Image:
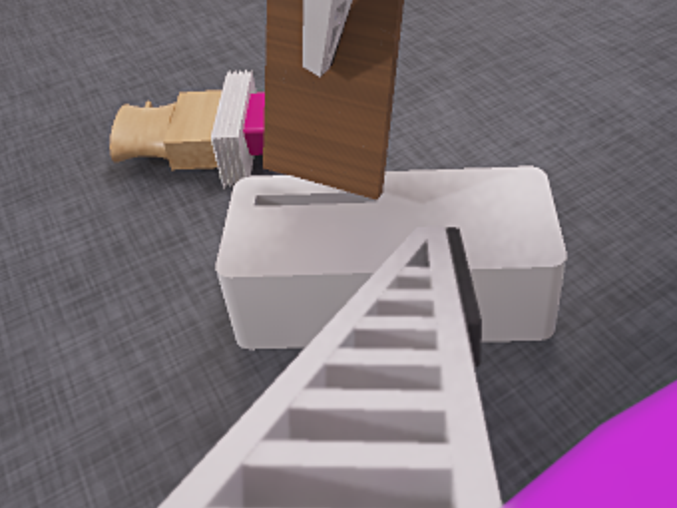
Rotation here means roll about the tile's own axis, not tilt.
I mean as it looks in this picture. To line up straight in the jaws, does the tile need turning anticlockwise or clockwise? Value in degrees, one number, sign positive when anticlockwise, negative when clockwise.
-7
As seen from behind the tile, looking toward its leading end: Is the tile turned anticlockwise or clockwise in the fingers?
anticlockwise
